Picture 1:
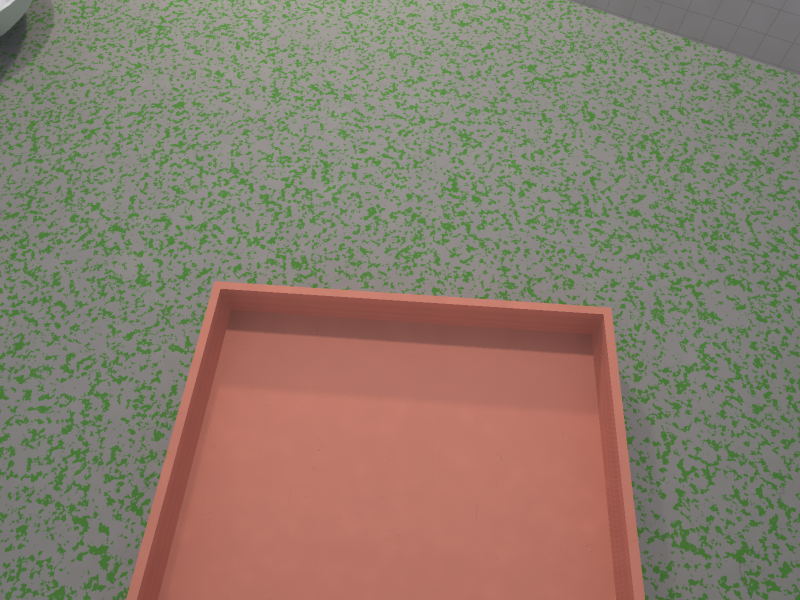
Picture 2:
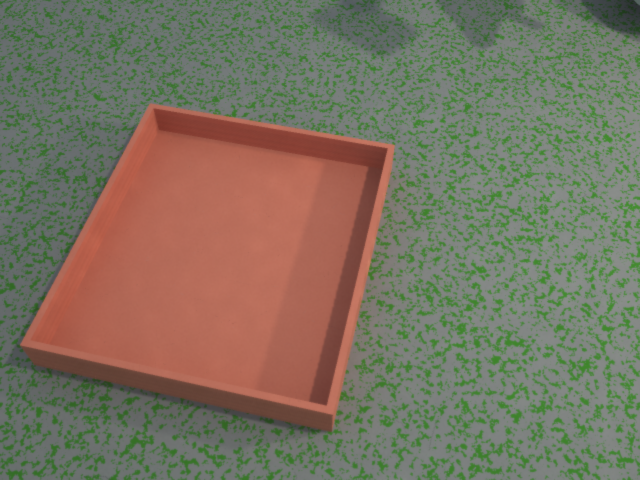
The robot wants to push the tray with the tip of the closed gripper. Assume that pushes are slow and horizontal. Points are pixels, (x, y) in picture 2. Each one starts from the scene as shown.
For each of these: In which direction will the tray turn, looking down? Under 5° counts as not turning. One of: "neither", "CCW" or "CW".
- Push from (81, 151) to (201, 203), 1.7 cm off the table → CW
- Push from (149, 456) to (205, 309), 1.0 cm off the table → neither
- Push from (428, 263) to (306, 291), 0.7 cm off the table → CW
